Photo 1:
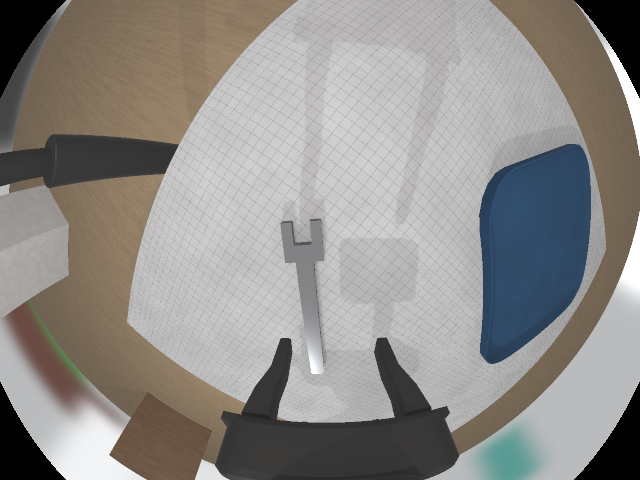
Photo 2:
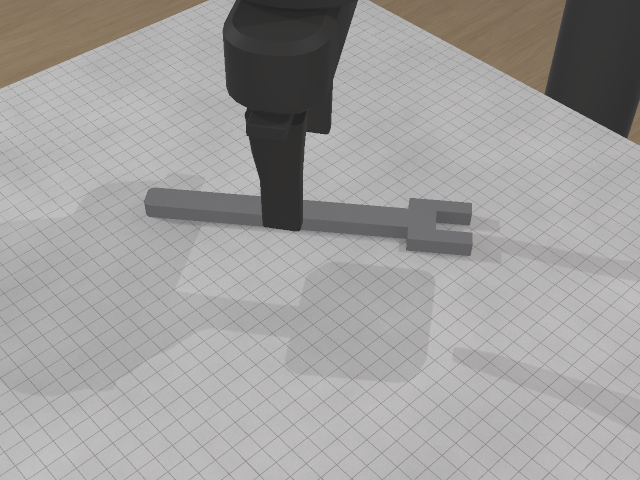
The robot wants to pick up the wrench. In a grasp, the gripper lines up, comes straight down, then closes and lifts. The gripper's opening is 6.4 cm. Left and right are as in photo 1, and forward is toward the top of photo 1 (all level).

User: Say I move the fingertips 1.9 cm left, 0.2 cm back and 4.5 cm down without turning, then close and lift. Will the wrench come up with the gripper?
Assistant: Yes.
